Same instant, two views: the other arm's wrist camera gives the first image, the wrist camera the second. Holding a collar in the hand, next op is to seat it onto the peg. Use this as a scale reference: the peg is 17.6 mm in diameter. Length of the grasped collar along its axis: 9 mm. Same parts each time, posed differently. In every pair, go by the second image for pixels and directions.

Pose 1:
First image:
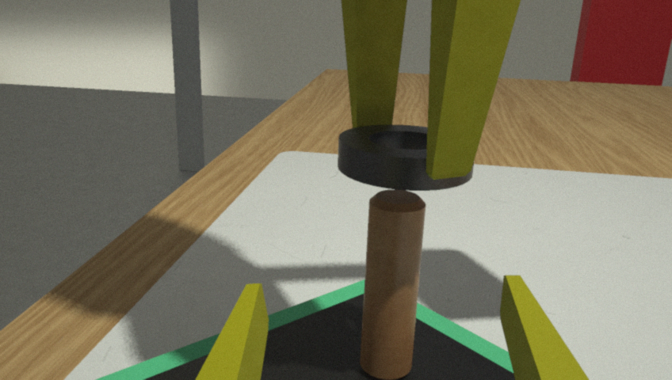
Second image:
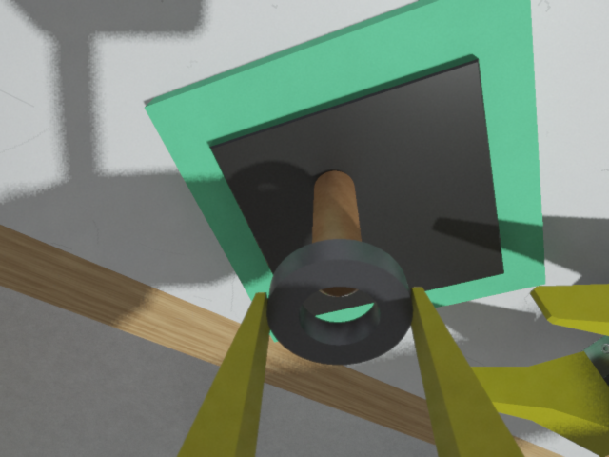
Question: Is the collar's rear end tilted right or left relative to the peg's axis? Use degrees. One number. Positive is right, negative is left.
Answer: 0
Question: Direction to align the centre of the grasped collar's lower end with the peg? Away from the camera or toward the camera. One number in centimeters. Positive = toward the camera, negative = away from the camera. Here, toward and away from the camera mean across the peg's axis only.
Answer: -0.2
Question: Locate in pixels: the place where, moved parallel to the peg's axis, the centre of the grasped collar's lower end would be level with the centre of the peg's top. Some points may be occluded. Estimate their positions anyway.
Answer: [337, 276]

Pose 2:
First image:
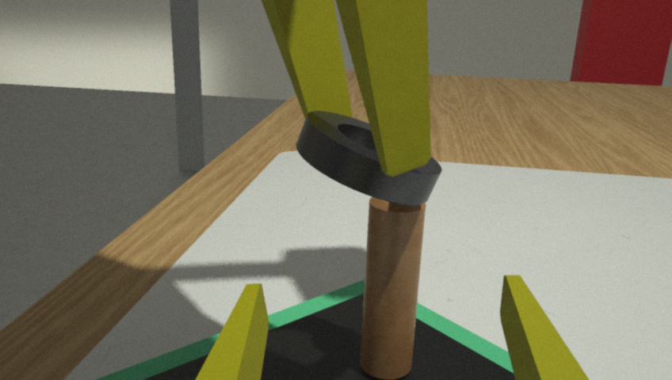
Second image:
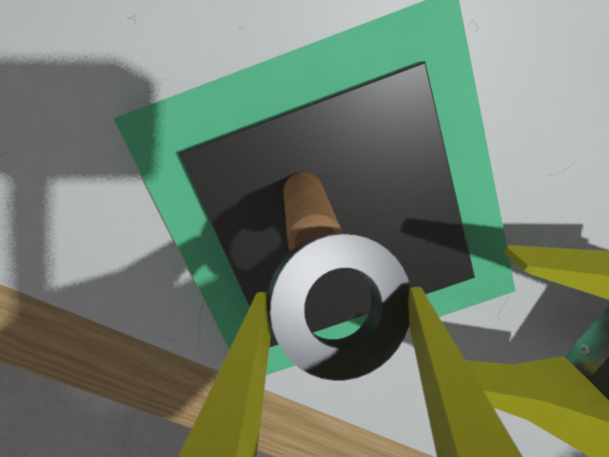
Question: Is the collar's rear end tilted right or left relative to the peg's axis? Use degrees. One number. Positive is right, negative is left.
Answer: 12
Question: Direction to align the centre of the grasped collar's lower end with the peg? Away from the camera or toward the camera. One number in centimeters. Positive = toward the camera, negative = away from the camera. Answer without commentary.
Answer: 1.5
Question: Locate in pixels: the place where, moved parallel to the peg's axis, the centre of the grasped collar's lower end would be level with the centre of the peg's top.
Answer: [330, 284]

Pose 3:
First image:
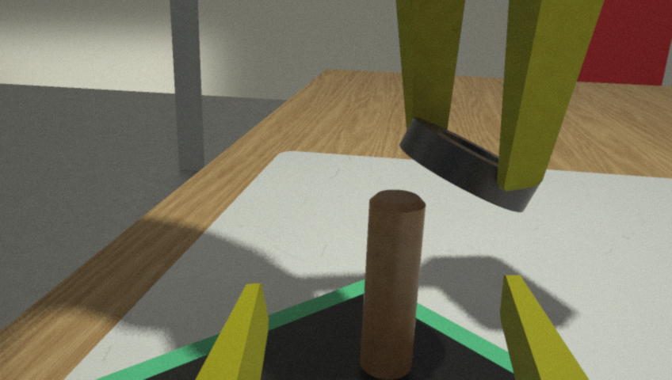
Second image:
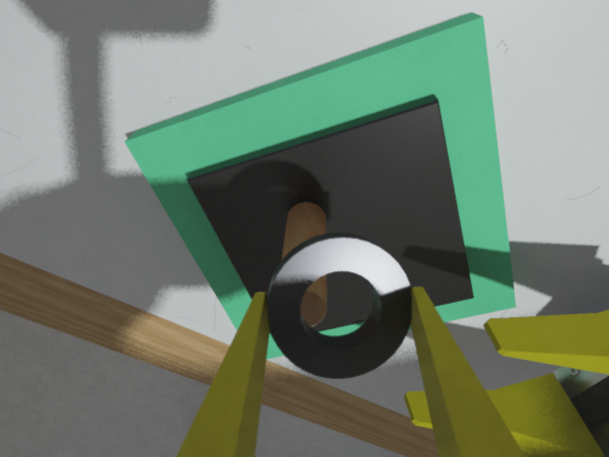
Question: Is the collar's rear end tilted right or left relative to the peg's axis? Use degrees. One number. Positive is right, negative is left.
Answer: 6
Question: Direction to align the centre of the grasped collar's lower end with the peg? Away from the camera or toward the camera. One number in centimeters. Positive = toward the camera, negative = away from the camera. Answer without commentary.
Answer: -1.4
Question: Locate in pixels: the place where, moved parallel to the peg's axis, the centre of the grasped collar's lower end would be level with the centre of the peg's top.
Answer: [335, 281]

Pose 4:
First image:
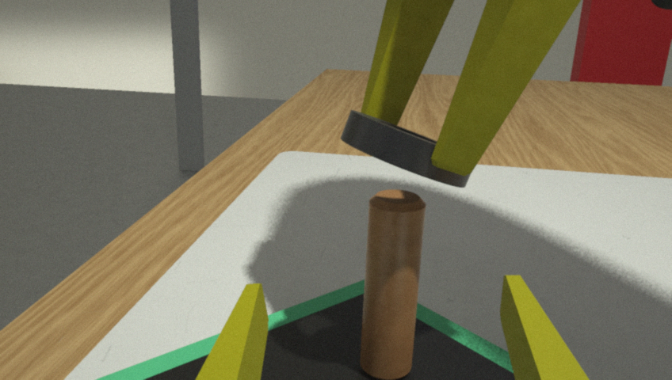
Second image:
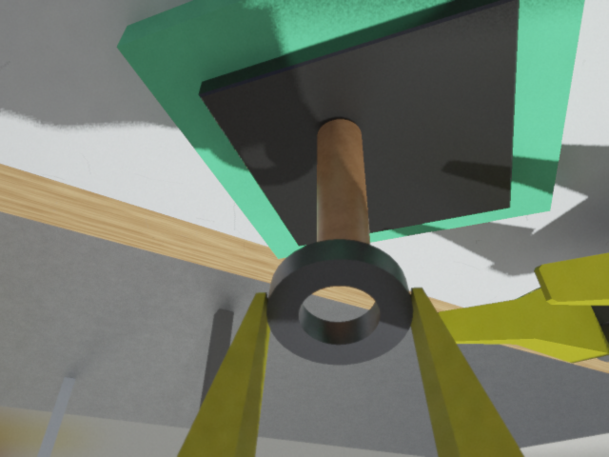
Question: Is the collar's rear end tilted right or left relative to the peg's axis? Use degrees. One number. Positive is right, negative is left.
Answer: 1
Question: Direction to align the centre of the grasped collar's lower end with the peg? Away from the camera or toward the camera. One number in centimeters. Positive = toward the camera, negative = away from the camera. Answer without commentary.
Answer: -0.2
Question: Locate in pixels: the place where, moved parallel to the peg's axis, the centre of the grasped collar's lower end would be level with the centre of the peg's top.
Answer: [337, 265]

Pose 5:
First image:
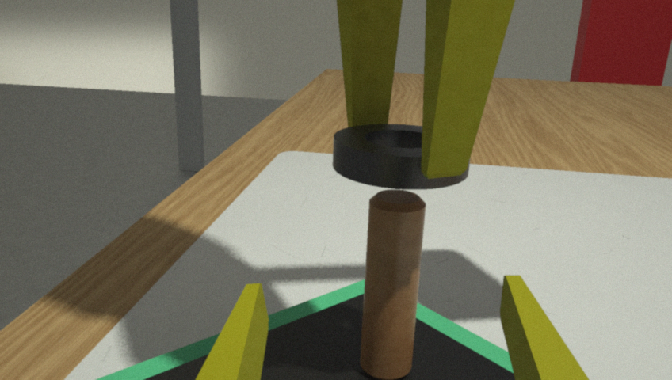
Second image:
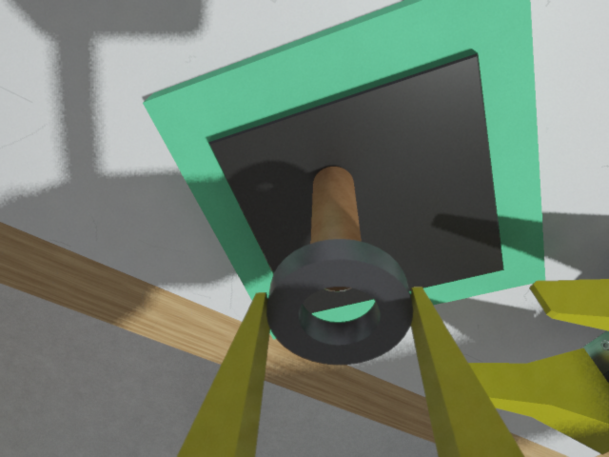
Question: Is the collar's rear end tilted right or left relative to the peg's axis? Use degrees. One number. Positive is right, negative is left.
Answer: 0
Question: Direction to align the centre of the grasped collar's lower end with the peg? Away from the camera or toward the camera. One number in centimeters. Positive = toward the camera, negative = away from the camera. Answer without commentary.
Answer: 0.0
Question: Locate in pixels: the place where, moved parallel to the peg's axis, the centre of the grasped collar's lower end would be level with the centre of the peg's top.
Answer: [337, 275]

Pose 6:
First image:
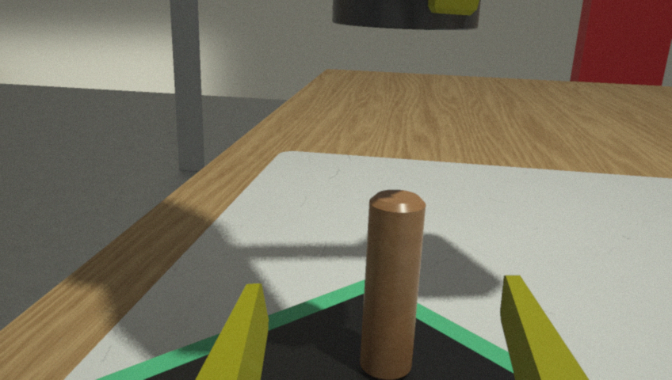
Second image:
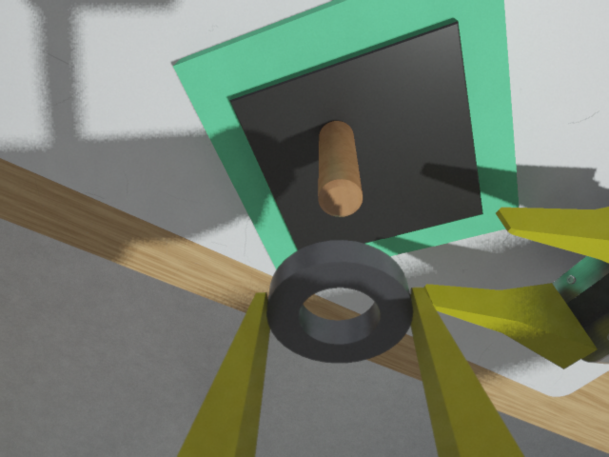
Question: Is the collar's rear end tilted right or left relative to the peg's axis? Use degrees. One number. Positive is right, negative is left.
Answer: 0
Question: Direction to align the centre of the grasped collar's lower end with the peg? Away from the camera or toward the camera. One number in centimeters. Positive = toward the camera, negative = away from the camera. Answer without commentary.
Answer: 0.0
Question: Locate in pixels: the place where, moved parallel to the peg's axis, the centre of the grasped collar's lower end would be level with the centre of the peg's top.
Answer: [334, 202]
